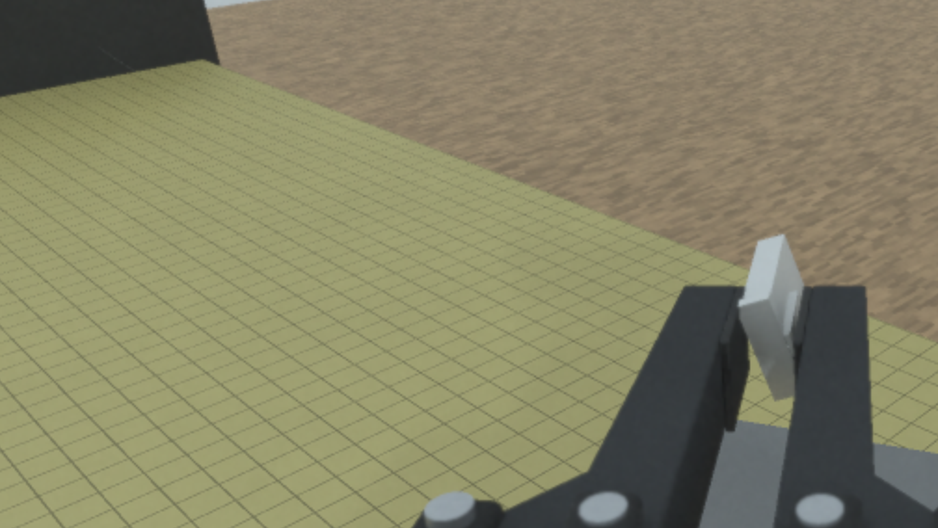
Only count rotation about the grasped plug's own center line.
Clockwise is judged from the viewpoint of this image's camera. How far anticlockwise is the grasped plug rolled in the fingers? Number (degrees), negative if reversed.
17
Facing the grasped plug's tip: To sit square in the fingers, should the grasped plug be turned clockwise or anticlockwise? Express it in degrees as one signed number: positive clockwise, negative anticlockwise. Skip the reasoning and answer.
-17
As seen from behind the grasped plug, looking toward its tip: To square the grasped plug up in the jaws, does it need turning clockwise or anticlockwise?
clockwise
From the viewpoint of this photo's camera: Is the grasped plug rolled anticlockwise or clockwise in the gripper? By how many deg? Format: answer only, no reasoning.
17° anticlockwise
